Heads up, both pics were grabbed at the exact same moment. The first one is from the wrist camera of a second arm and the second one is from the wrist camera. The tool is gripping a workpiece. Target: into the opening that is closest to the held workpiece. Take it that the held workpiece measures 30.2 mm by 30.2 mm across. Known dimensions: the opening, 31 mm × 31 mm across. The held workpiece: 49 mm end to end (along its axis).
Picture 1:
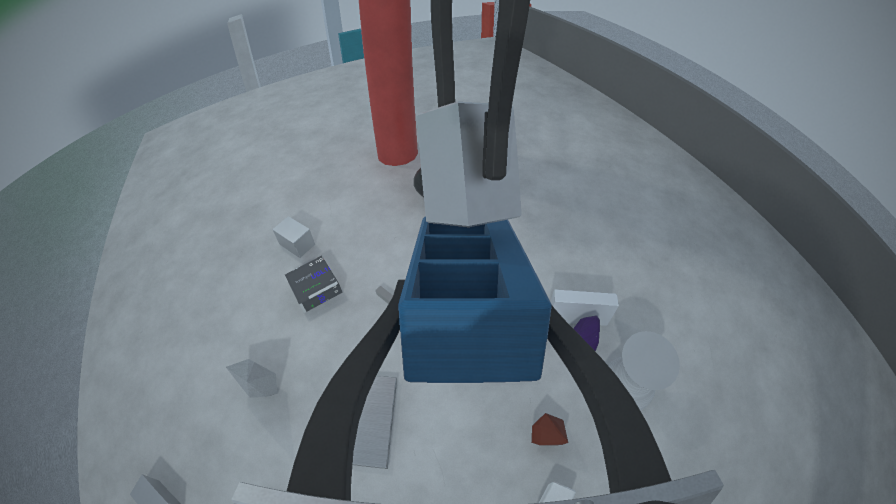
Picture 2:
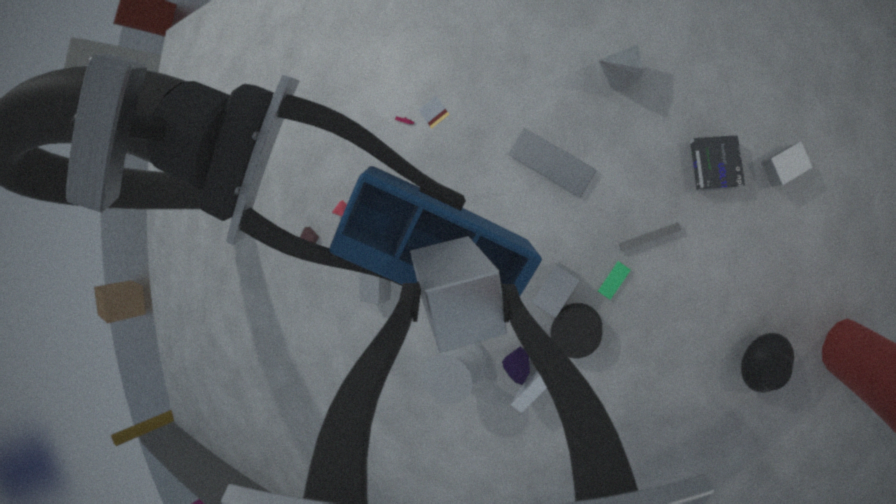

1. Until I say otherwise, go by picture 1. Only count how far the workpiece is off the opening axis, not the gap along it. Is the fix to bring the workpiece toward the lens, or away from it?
Toward the lens, 8 mm.
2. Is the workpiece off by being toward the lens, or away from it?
Away from the lens, 8 mm.
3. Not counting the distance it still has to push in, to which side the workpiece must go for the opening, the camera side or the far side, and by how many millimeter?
To the camera side, 8 mm.
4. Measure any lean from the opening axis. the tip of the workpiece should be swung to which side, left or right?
left
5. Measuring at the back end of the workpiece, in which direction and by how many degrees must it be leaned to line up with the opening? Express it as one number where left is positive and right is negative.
-5°
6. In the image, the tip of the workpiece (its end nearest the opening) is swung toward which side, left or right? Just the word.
right
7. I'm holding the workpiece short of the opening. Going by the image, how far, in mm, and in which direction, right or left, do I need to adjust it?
6 mm, left
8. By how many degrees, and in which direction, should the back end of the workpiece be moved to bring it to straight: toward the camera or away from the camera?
7°, toward the camera
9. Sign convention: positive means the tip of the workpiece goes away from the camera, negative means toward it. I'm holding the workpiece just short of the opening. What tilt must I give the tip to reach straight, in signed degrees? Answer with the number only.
7
